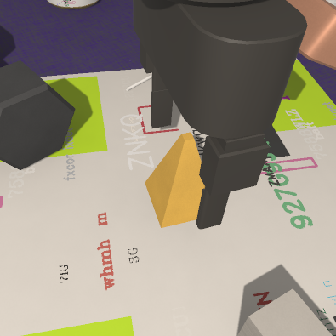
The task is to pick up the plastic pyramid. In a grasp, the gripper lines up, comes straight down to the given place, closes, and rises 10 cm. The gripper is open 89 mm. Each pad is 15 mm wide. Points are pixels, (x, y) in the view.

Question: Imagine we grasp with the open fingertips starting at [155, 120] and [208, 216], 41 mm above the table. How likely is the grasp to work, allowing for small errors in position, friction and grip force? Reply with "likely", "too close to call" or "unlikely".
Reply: likely
